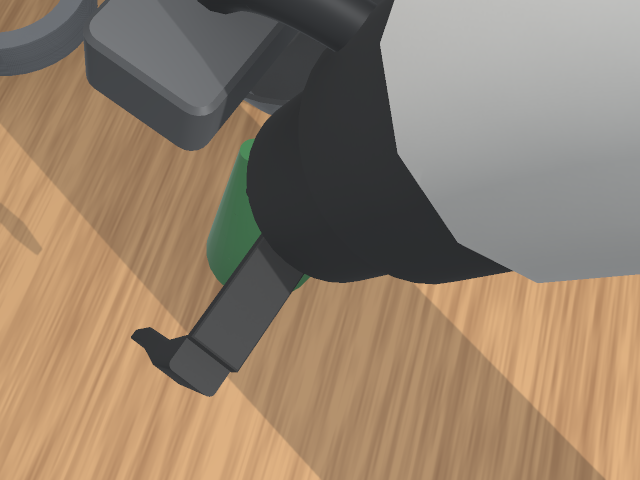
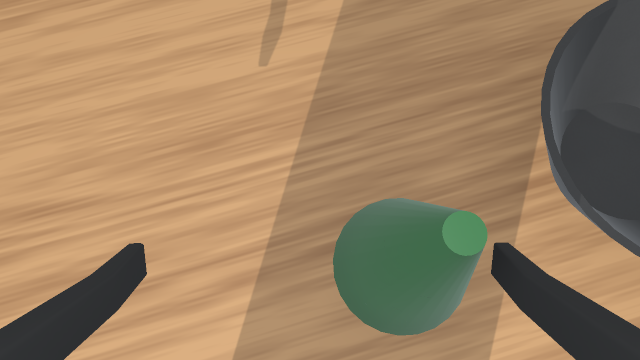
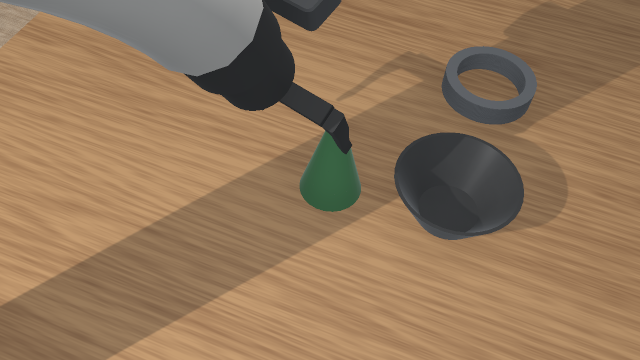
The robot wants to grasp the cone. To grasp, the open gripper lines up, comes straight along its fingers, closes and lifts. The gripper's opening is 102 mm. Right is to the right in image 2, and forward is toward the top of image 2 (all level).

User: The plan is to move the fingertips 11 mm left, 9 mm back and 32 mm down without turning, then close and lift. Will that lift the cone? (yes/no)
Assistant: no
